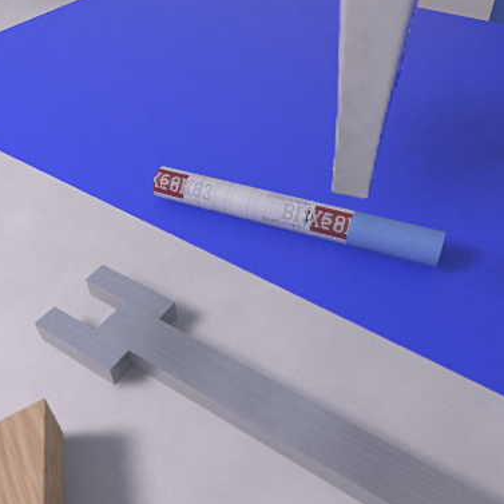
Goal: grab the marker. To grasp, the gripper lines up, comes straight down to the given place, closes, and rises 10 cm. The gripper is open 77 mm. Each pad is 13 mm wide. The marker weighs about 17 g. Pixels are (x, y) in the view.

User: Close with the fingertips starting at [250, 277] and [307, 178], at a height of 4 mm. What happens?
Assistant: It's held firmly, and lifts cleanly.
